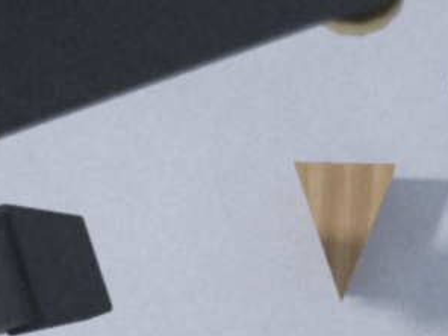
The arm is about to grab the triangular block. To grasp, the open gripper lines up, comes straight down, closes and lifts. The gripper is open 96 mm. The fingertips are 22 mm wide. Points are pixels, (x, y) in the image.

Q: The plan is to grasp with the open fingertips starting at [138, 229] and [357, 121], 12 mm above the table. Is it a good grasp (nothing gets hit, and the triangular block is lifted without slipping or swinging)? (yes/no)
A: no
